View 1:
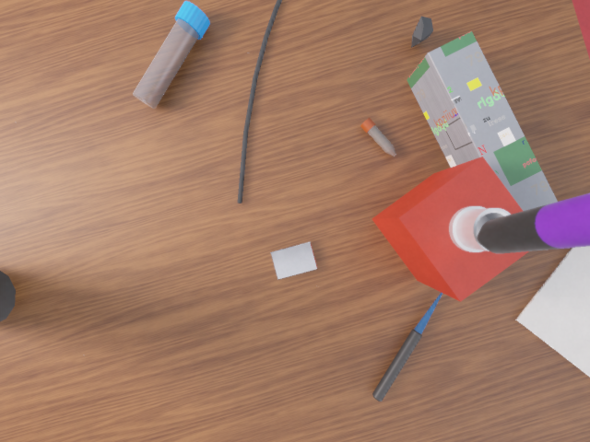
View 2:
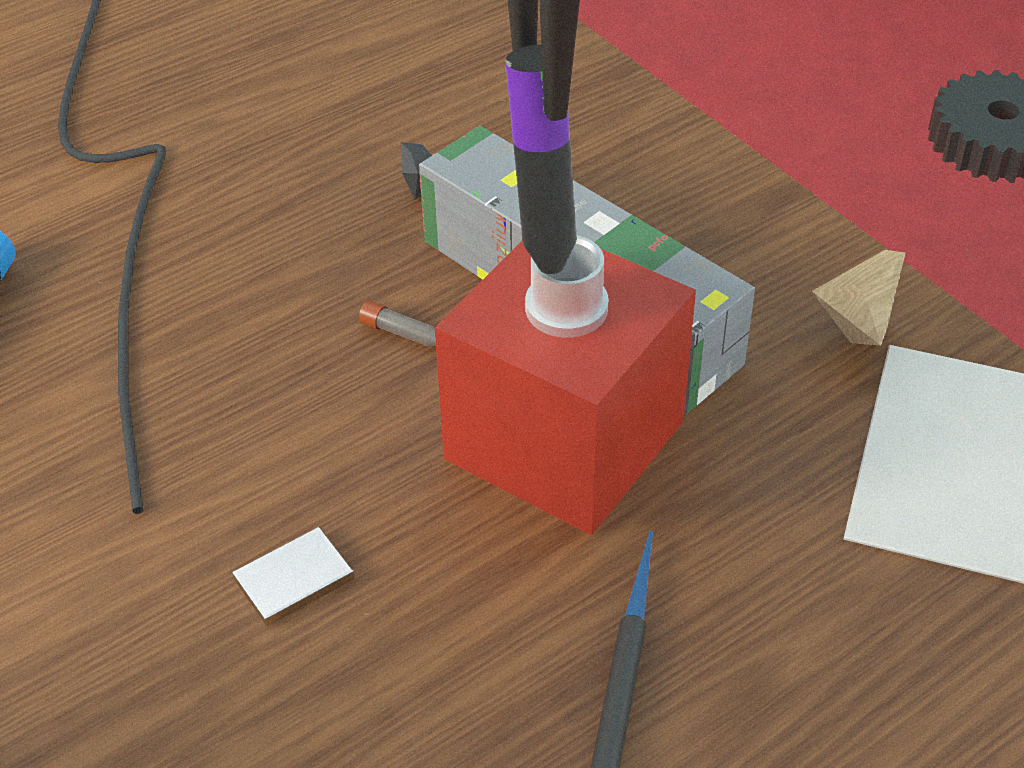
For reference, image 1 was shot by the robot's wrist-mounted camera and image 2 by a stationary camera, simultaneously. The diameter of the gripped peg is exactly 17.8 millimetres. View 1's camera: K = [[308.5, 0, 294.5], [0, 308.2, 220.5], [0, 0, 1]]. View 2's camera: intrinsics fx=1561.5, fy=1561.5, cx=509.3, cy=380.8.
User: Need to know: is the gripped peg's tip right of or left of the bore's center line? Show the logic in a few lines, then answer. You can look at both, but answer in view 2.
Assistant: Tip at (551, 266), bore at (567, 258)
Gap along the axis ≈ 2.7 mm
Pushed straight in, it lands at (551, 272)
Its miss has a component of 15.6 px left
Scale that way ≈ 3.0 px/mm
Offset = 15.6 / 3.0 = 5.2 mm
Answer: Left

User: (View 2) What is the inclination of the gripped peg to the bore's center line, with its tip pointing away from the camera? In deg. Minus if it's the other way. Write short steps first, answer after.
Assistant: If it were straight, the gripped peg would be seen about 47° from end-on
It's seen about 56° from end-on
Its back end leans 56 - 47 = 9° away from the camera, so its tip points toward the camera
Answer: -9

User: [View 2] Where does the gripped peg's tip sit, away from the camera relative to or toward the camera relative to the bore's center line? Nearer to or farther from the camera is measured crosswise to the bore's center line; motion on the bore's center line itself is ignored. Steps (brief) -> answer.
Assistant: View 2: tip at (551, 266), bore at (567, 258)
View 1: tip at (485, 238), bore at (495, 230)
Let g be the gap along the axis, d the offset away from view 2's camera, and s the offset to the right in view 2
s ≈ -5.2 mm
In view 2 it looks -2.7 mm out along the axis: 0.74 g + 0.67 d = -2.7
In view 1 it looks 4.8 mm across the axis (down is positive): -0.95 d + 0.32 s = 4.8
Solving: g = 2.5 mm, d = -6.8 mm
Answer: Toward

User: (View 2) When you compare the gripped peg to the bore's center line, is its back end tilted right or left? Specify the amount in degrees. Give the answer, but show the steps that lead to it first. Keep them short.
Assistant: Tip at (551, 266)
50 mm back along its center line: (541, 134)
If it were straight, that would be at (552, 146)
The difference has a component of 11.7 px left
At about 3.24 px/mm, that's 11.7 / 3.24 = 3.6 mm
Its back end leans asin(3.6 / 50) = 4° that way, so its tip points right
Answer: Left, 4°

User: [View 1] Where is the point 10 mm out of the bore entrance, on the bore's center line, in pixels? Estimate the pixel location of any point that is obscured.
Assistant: (507, 230)

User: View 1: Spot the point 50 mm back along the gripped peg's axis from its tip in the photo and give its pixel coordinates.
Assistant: (561, 225)

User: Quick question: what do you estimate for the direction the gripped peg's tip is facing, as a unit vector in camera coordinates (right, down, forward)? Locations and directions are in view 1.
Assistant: [0.02, 0.16, 0.99]

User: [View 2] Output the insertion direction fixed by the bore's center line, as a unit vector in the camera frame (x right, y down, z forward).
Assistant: [0.01, 0.68, 0.73]

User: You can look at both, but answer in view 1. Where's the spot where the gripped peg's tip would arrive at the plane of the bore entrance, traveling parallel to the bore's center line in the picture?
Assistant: (482, 238)

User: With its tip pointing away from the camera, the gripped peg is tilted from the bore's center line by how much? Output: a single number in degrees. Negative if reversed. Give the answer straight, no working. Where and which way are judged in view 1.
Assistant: 2

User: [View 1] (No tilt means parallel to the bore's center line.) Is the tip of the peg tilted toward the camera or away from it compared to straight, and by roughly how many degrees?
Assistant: Away from the camera, 2°
